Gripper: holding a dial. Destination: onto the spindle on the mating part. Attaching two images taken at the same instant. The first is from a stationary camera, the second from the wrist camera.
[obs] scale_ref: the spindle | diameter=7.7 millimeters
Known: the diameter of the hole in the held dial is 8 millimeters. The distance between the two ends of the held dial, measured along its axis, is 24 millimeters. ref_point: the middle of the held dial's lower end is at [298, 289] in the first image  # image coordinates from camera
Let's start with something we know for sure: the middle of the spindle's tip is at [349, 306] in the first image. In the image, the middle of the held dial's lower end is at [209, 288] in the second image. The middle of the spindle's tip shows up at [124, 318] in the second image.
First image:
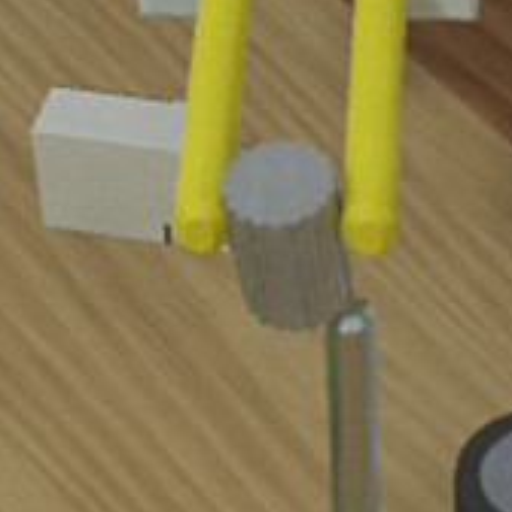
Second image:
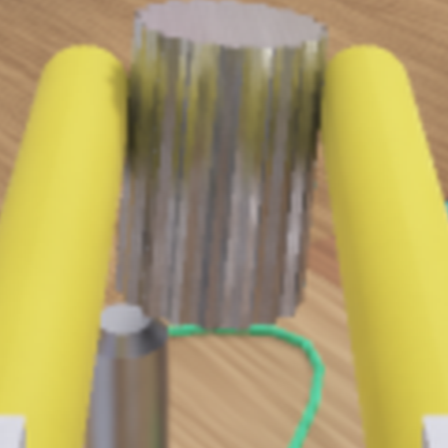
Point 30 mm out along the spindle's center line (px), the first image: [344, 148]
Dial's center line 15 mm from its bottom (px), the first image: [285, 222]
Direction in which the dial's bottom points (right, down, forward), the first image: [0.08, 0.53, 0.84]
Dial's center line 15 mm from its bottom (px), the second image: [223, 121]
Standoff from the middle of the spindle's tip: 3 mm
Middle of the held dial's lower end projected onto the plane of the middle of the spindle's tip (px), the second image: [209, 319]
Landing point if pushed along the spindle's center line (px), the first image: [299, 304]
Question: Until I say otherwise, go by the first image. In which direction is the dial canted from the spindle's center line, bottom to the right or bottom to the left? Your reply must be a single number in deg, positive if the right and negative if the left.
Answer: 5
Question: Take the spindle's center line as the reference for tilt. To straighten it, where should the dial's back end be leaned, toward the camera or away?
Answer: It should be leaned away from the camera.
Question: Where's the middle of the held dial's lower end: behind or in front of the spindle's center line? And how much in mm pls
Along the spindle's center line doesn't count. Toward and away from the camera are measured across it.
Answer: 1 mm behind
